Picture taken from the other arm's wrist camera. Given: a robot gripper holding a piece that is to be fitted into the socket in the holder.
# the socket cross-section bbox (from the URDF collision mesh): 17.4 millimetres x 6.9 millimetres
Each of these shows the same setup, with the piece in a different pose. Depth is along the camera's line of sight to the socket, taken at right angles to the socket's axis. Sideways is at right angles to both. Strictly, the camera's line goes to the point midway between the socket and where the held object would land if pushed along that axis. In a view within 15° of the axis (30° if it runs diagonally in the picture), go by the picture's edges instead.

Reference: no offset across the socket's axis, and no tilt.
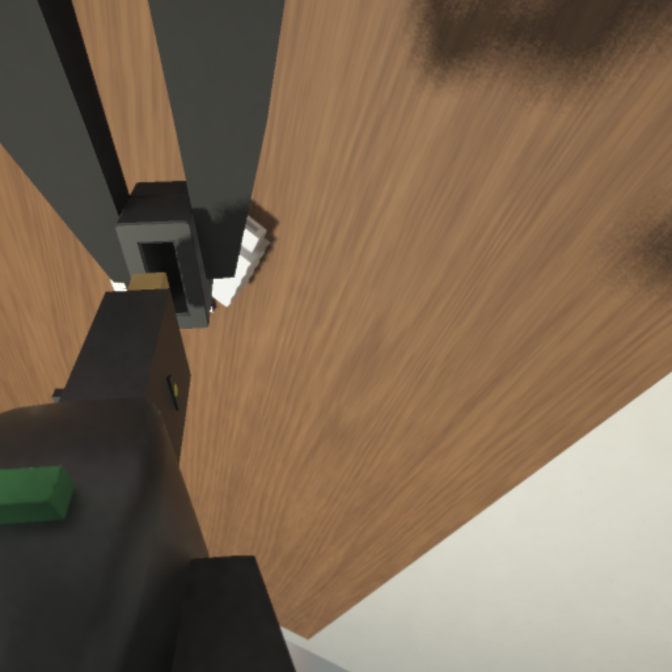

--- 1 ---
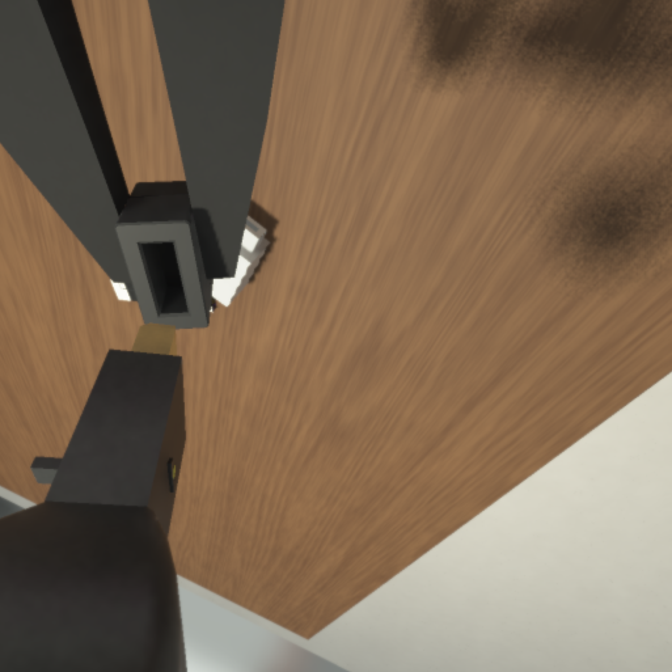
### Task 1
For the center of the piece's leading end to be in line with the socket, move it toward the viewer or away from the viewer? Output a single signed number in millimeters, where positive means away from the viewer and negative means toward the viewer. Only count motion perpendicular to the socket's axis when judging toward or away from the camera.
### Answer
-1.7
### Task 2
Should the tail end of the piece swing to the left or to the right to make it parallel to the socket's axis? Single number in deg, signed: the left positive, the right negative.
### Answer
-2
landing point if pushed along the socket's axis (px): (177, 291)

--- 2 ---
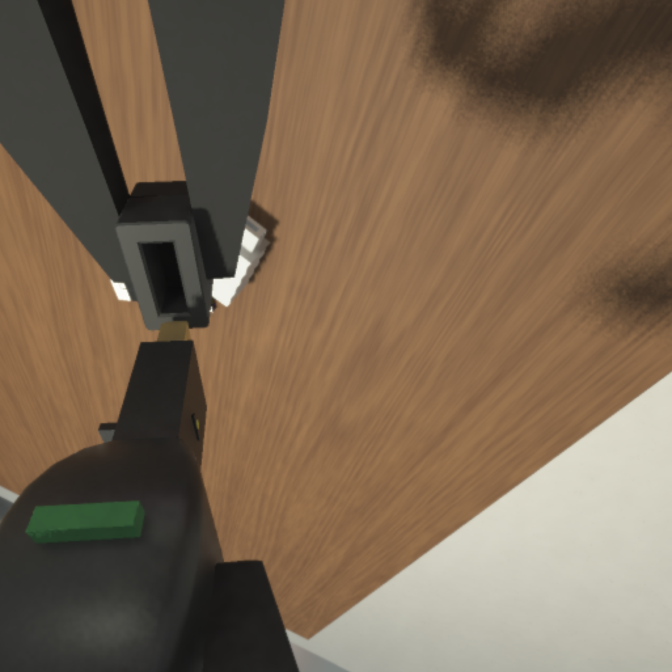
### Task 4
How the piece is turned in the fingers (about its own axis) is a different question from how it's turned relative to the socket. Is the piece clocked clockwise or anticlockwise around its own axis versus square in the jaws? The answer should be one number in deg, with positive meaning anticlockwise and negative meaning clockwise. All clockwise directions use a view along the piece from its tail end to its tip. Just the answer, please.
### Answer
-4
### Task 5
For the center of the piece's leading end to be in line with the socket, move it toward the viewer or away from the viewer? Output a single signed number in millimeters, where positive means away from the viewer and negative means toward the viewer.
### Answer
-14.7
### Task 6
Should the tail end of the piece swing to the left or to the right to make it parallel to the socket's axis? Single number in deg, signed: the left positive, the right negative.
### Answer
0
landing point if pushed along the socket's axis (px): (183, 339)

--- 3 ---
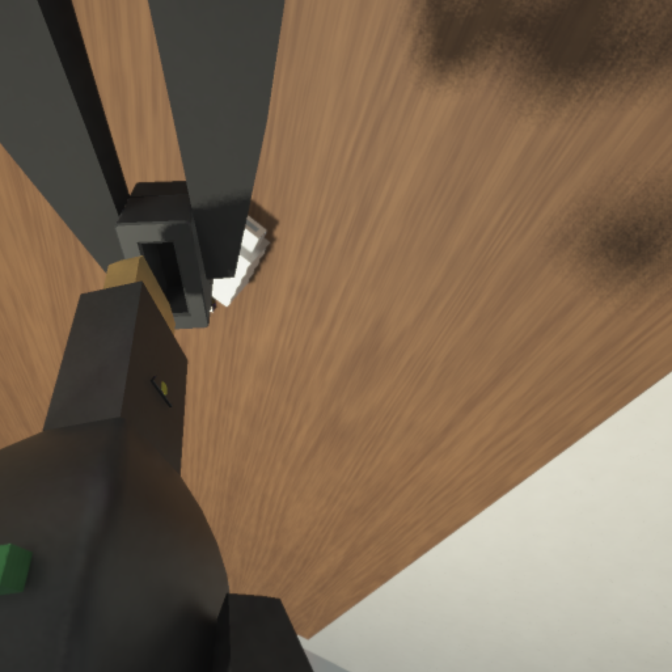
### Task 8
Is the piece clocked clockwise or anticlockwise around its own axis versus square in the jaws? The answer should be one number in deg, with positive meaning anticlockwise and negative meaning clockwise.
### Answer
30
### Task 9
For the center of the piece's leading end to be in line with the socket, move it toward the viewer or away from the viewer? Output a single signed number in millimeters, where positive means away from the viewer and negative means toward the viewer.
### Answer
3.0
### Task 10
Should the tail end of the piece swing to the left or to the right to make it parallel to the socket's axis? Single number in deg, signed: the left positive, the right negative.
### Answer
5
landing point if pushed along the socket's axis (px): (152, 264)

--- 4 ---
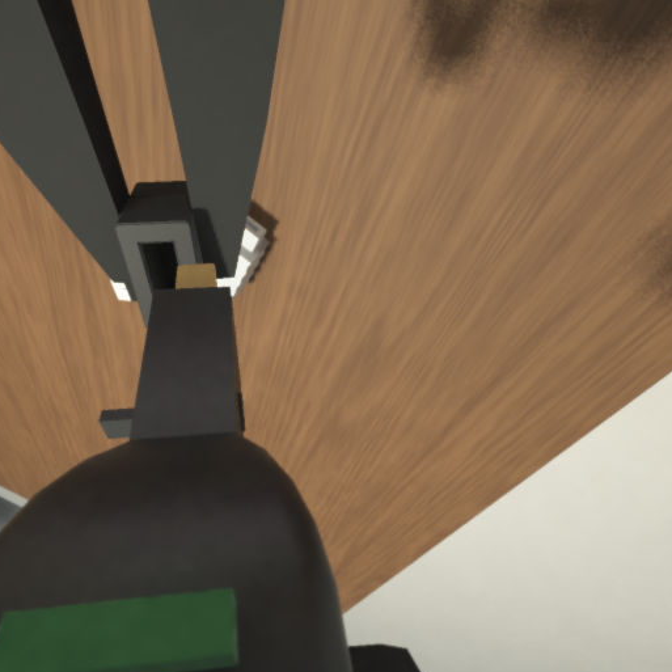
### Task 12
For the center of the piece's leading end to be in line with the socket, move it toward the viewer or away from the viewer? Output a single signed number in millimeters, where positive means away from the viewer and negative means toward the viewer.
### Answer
10.7
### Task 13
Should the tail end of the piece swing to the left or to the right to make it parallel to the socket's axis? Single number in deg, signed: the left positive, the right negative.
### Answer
3
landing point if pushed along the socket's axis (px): (209, 248)

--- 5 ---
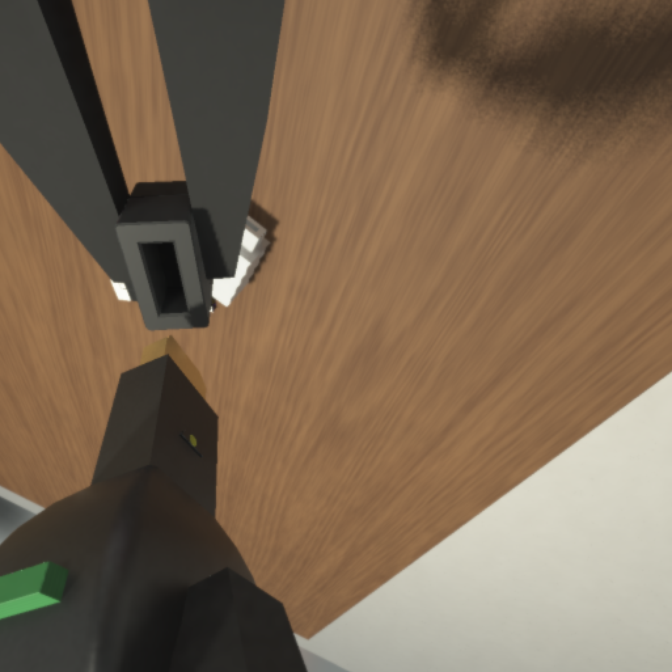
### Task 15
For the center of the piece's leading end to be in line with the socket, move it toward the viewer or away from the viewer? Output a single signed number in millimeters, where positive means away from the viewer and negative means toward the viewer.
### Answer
-13.9
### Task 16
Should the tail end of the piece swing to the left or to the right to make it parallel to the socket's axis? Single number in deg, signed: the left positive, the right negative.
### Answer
1
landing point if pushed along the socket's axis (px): (181, 336)
